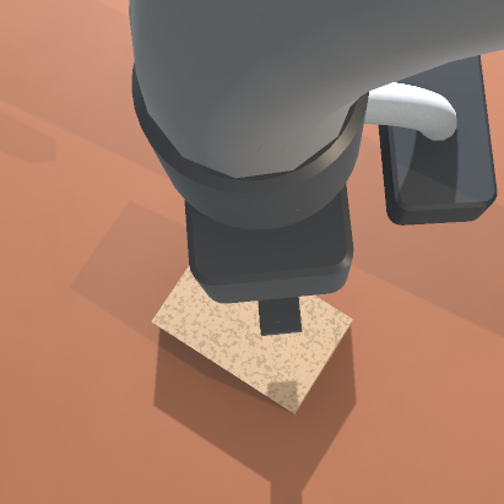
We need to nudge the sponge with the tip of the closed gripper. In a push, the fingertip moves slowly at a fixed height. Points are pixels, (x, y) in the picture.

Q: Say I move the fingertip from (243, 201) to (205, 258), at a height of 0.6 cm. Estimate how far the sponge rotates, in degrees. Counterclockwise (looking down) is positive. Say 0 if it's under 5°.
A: 17
